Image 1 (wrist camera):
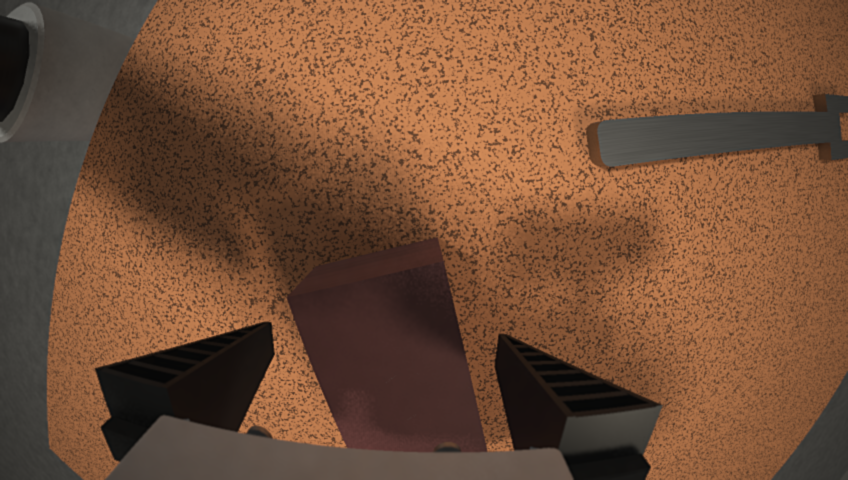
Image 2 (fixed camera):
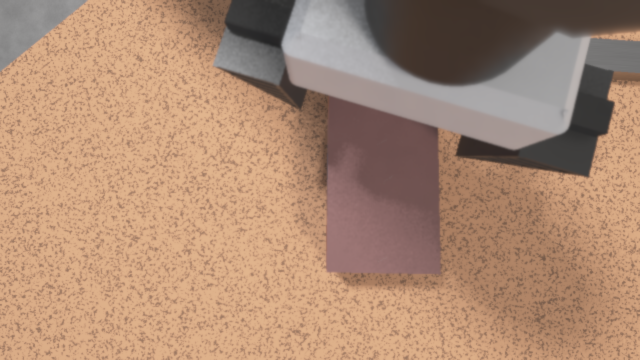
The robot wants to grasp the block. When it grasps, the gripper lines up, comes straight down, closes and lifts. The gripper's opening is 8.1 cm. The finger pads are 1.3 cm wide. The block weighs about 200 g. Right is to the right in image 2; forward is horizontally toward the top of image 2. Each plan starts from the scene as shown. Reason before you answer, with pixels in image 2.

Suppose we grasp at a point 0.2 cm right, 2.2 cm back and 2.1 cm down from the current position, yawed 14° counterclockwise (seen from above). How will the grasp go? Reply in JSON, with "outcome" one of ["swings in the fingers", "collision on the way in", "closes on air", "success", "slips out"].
Open fingertips: [307, 166] and [452, 173]
Their height above the table: 1.6 cm
Way in: clear.
The fingers overlap it by 2.4 cm from their tips.
Width at the pads: 5.4 cm
Once gripped, the pads press on it head-on.
Weight: about 200 g
Center of mass: [377, 172], 0.2 cm horizontally from the middle of where it's gripped
The pads can hold that.
Answer: {"outcome": "success"}

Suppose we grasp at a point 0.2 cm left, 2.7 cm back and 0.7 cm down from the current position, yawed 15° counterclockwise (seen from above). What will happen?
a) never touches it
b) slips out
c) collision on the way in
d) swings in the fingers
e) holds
Open fingertips: [297, 171] and [453, 177]
Their height above the table: 3.0 cm
Way in: clear.
The fingers overlap it by 1.0 cm from their tips.
Width at the pads: 5.4 cm
Once gripped, the pads press on it head-on.
Weight: about 200 g
Center of mass: [377, 172], 0.2 cm horizontally from the middle of where it's gripped
The pads can hold that.
Answer: e
